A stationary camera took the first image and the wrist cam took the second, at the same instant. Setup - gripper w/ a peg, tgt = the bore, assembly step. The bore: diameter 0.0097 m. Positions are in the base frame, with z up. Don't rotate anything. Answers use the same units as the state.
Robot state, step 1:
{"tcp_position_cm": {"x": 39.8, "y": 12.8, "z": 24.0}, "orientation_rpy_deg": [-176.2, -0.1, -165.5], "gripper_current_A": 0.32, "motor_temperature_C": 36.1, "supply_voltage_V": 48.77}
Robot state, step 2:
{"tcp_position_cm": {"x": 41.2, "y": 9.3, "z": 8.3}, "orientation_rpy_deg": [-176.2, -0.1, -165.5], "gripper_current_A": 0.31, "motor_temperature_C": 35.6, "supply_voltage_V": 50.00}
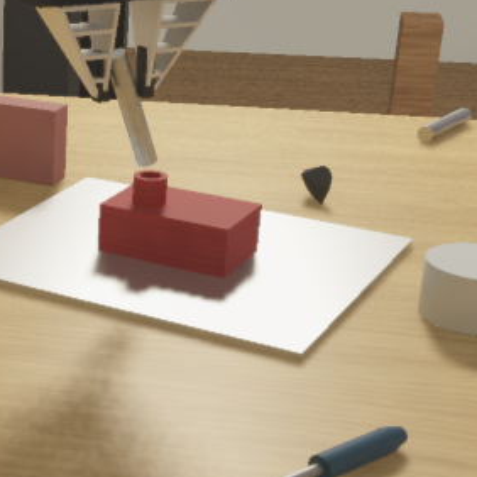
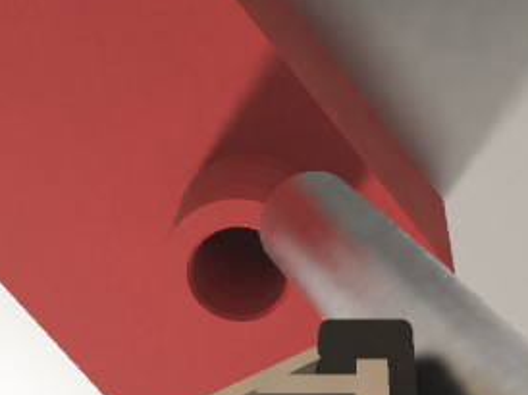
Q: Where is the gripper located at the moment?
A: {"x": 41.2, "y": 9.3, "z": 8.3}
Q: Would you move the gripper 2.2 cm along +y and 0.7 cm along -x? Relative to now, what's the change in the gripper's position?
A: {"x": -0.7, "y": 2.2, "z": 0.0}
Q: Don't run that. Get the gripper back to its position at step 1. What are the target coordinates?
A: {"x": 39.8, "y": 12.8, "z": 24.0}
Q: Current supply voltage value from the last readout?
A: 50.00 V
